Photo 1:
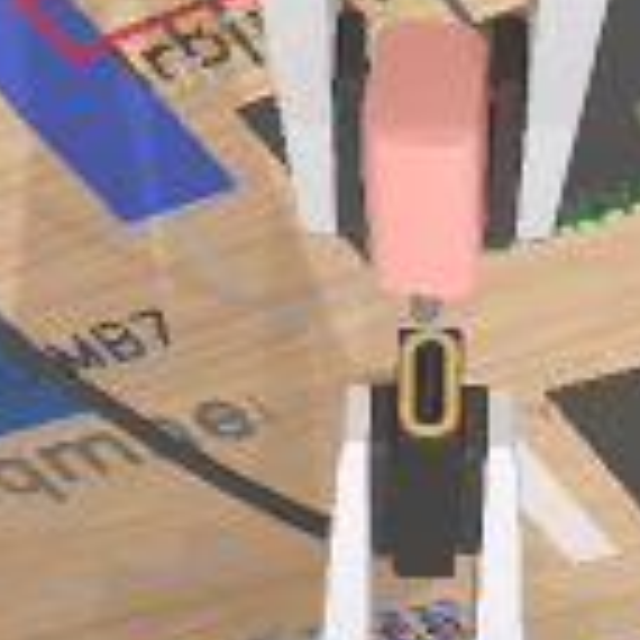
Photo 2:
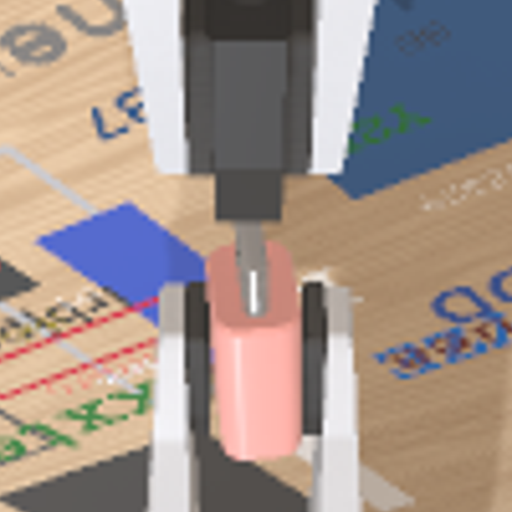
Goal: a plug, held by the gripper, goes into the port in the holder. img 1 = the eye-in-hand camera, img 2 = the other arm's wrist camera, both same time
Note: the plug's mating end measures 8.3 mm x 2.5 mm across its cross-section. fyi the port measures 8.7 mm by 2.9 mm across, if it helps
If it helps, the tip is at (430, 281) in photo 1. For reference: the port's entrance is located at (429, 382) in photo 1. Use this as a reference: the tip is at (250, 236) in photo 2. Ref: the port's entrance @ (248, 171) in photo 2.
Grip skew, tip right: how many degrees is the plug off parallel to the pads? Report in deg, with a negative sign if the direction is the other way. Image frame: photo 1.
2
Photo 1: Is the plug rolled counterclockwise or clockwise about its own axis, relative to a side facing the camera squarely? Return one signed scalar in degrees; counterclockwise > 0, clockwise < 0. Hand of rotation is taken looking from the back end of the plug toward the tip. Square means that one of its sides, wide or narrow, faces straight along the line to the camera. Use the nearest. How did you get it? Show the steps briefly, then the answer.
Across its tip, its midline runs from (415, 280) to (445, 283)
Square to the camera, that would run from (415, 282) to (446, 281)
So it's rolled about 10° clockwise
Answer: -10
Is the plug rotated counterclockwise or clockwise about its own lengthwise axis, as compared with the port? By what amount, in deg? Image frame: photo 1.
clockwise, 7°
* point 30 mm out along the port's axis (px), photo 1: (436, 161)
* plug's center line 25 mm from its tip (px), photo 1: (425, 105)
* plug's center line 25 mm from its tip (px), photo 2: (257, 396)
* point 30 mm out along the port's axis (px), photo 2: (248, 353)
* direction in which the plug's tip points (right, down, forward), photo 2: [-0.06, -0.72, -0.69]
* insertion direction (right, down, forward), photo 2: [-0.04, -0.65, -0.76]
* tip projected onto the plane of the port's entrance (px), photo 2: (250, 155)
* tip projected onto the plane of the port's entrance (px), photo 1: (428, 365)
